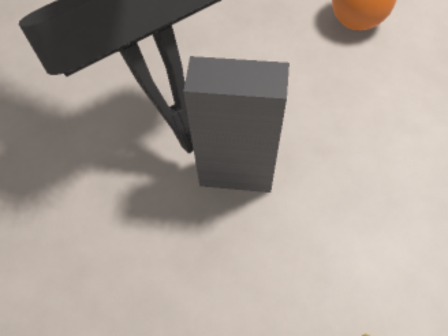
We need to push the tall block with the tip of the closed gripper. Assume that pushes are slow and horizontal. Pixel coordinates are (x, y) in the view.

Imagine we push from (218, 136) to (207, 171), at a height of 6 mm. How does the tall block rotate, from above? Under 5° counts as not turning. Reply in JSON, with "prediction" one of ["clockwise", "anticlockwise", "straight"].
{"prediction": "anticlockwise"}
